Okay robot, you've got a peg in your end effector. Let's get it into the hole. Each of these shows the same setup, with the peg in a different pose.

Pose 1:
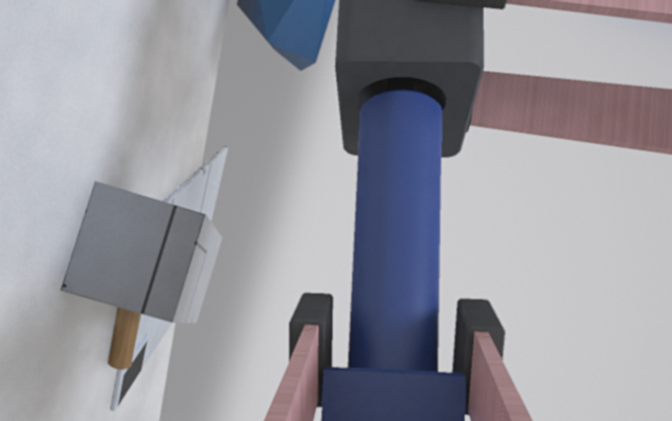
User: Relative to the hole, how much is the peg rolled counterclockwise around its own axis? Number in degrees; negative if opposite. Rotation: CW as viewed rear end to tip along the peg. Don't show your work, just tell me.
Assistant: 0

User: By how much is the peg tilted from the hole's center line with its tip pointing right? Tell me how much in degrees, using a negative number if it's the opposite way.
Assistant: 0
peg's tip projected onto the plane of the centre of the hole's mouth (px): (401,102)
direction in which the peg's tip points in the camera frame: [0.06, -0.97, 0.24]

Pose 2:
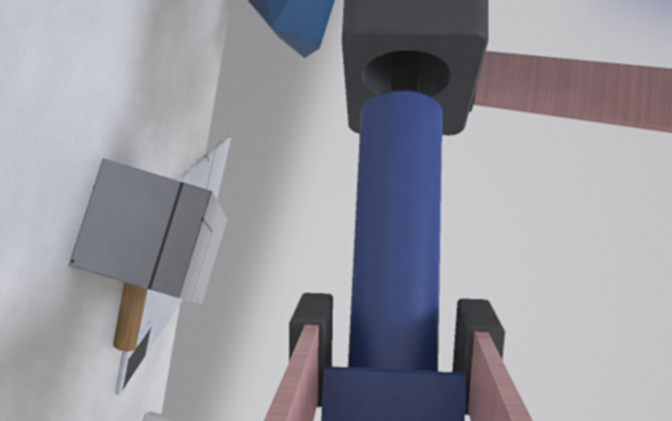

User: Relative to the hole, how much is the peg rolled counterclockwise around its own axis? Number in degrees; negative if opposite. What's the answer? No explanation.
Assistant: 0

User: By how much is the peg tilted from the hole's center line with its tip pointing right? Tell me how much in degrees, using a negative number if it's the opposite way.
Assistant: 0
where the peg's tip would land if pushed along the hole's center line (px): (402,77)
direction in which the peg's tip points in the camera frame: [0.06, -0.97, 0.25]

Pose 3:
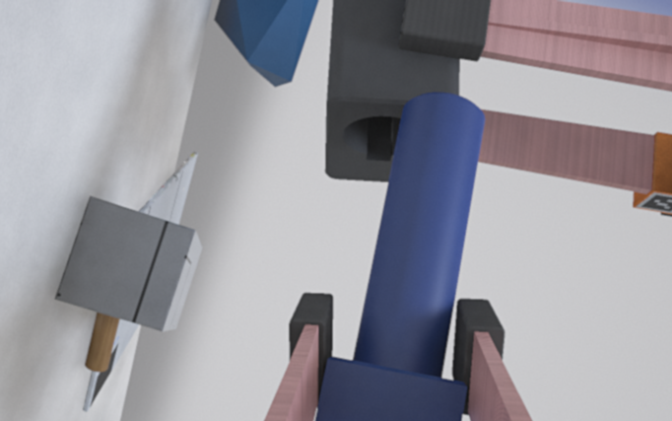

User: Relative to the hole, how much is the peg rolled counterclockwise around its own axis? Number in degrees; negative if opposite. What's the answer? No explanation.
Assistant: 5

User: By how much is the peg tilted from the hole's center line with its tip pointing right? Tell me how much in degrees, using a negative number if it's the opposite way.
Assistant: 9
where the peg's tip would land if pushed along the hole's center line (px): (444,105)
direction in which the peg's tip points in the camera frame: [0.20, -0.95, 0.23]

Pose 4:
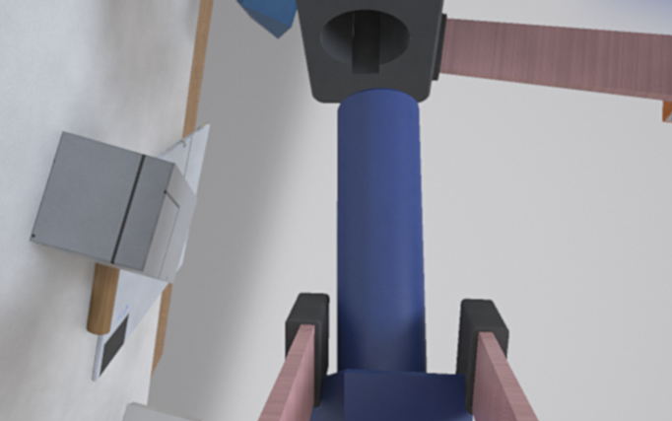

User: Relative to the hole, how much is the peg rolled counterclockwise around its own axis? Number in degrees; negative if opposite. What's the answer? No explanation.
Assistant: -23

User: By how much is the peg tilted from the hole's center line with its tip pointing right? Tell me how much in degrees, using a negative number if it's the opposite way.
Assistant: -2
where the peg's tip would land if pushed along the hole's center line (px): (379,48)
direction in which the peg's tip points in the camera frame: [0.00, -0.97, 0.23]

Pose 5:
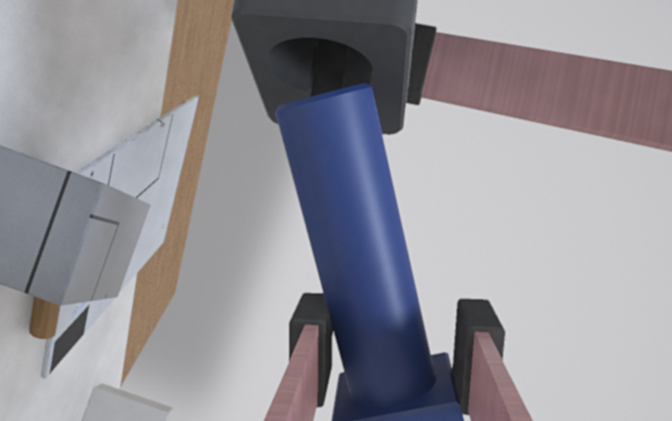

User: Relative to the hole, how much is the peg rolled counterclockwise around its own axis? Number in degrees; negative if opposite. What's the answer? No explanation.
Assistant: 2

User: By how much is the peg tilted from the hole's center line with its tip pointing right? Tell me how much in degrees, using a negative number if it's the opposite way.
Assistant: -23
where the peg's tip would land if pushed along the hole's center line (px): (326,65)
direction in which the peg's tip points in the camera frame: [-0.24, -0.93, -0.28]

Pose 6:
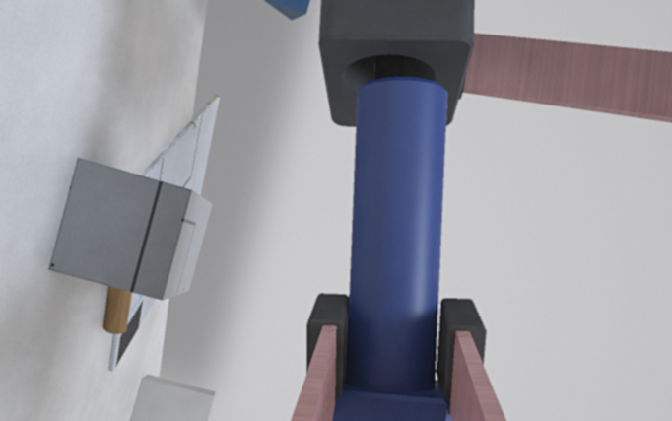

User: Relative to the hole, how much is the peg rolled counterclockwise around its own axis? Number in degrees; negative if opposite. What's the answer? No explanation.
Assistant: 11

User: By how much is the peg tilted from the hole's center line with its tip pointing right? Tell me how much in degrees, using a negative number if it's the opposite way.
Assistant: 0
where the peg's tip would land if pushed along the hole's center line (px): (403,60)
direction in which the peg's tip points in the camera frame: [0.04, -1.00, -0.02]

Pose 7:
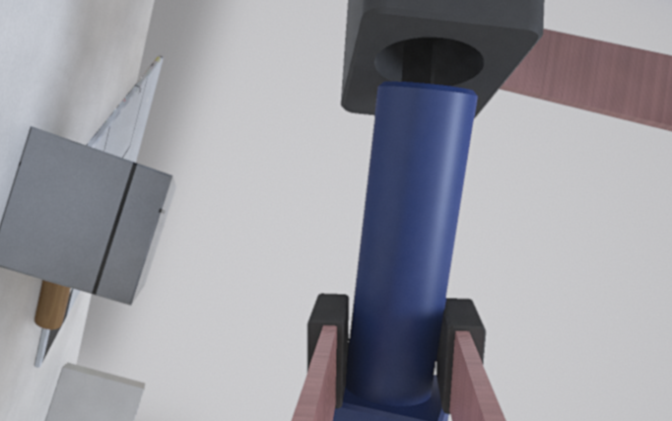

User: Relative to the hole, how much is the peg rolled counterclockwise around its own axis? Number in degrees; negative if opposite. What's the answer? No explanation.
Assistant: 20

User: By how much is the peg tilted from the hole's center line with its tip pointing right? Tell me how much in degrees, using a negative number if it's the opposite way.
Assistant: 5
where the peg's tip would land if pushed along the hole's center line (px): (429,63)
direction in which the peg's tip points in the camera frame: [0.10, -0.96, -0.27]
